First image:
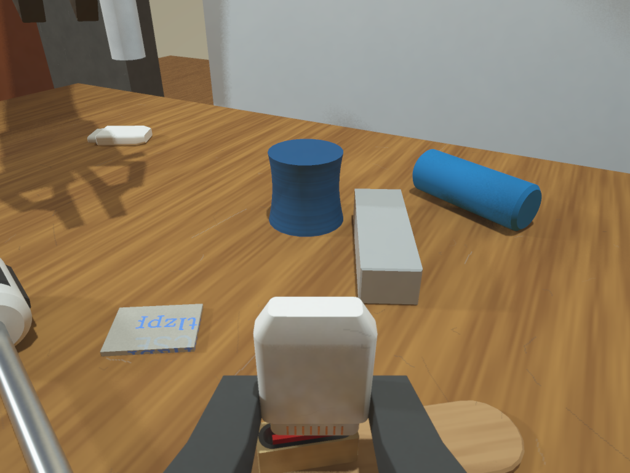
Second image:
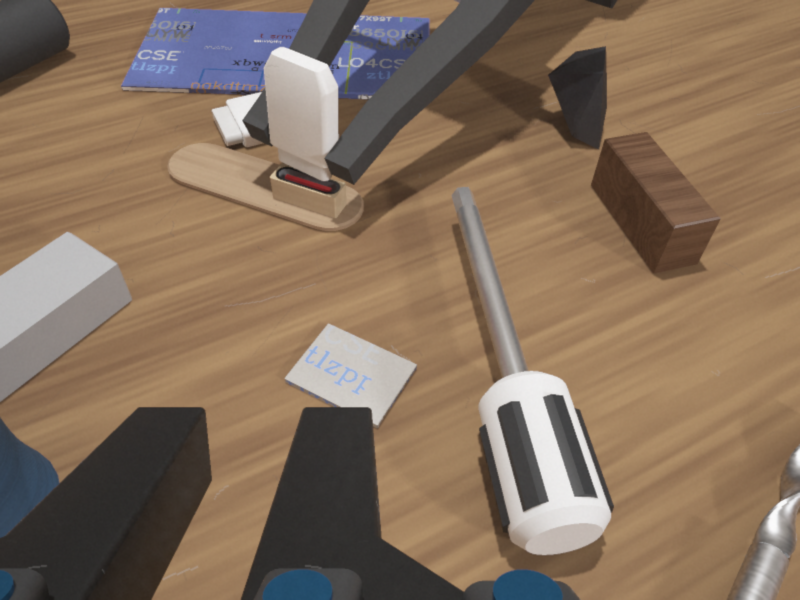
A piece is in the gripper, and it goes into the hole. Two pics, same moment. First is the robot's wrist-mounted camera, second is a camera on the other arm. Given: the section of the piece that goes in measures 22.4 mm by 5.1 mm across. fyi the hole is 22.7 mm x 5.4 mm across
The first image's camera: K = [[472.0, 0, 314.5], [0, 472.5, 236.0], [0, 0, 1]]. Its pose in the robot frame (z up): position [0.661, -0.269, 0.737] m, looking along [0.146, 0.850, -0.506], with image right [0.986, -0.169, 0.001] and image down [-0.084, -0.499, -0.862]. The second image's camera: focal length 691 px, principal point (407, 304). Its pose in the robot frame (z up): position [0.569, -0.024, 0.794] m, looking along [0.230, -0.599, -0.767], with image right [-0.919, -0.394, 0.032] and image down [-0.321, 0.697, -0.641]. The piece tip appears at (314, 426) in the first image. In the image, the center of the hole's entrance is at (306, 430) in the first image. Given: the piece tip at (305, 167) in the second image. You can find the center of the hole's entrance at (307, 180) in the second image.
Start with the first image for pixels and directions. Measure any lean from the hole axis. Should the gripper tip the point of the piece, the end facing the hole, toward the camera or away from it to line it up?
Toward the camera
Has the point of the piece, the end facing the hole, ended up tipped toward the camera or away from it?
Away from it
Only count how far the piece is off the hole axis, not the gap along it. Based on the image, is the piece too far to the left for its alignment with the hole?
No
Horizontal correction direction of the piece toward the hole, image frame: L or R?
L
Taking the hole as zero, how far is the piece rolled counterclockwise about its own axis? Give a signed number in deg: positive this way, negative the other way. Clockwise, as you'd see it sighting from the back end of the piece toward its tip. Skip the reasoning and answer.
-10
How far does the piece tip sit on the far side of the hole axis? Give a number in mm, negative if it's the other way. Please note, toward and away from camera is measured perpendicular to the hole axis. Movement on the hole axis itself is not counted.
-2
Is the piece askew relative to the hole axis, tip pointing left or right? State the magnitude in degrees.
0°
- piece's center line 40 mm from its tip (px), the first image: (315, 310)
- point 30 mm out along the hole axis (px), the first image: (305, 344)
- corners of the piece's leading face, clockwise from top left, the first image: (272, 417), (357, 418), (358, 436), (270, 435)
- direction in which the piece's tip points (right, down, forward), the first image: [0.00, 0.83, 0.56]
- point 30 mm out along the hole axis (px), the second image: (300, 108)
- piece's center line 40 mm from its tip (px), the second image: (299, 62)
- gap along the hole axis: 4 mm
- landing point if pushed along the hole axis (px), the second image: (305, 175)
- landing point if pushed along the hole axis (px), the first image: (314, 435)
